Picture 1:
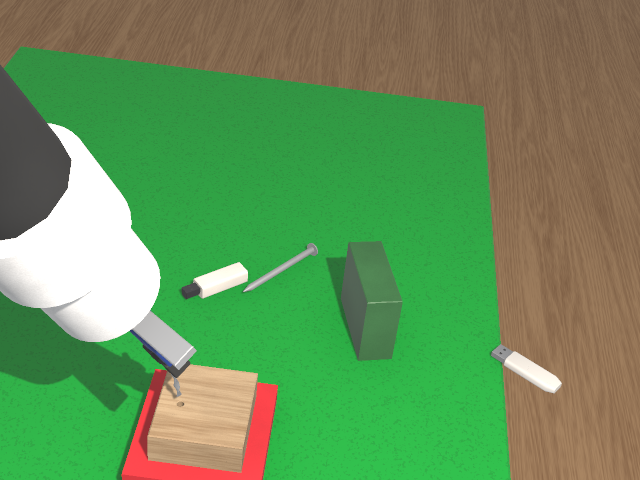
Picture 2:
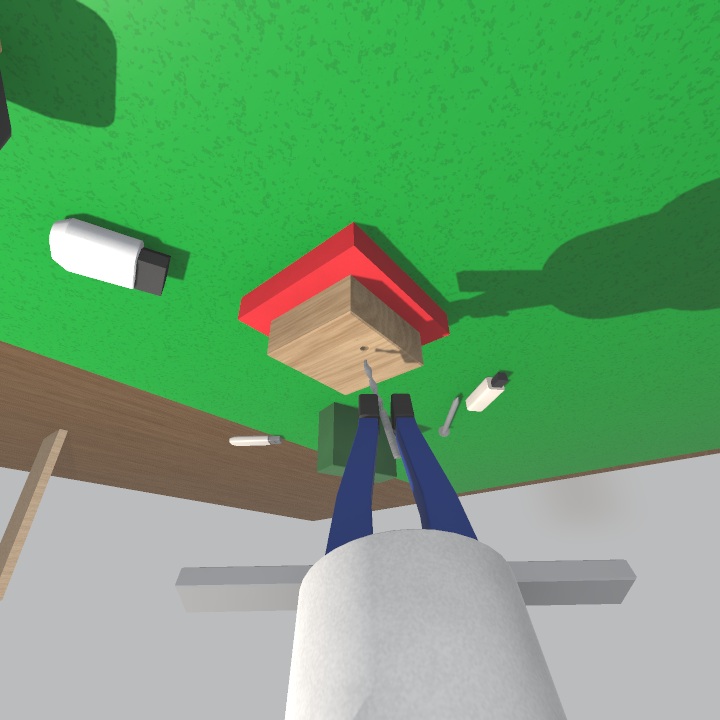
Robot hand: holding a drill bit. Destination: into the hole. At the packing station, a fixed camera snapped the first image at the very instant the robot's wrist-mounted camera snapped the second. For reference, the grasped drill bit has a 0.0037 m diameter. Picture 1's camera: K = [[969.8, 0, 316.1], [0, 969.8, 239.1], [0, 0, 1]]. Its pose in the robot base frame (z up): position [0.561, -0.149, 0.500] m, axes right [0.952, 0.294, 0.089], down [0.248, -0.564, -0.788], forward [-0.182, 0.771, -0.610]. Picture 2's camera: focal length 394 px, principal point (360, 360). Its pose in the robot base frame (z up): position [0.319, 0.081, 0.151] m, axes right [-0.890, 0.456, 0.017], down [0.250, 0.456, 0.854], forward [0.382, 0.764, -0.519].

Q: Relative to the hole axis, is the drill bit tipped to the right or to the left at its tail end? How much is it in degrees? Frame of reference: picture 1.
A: Left, 11 degrees
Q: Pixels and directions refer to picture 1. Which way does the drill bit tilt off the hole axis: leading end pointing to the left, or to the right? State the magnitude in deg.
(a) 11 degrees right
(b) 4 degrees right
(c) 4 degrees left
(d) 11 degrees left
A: a
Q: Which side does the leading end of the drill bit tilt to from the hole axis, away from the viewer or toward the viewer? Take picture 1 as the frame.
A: Toward
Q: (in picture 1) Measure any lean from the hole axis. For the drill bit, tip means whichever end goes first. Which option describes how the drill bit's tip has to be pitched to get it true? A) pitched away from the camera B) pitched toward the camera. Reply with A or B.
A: A
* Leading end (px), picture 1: (179, 395)
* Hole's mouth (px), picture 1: (180, 403)
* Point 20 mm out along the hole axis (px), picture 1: (180, 381)
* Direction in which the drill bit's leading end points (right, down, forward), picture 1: [0.12, 0.87, 0.49]
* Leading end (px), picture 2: (365, 361)
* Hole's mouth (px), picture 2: (364, 349)
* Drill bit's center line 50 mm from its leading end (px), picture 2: (396, 451)
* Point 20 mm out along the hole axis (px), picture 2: (365, 382)
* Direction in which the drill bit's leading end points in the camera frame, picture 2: [-0.27, -0.80, 0.54]
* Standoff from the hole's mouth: 8.3 mm
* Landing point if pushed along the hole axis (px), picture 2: (364, 347)
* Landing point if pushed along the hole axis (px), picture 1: (179, 404)
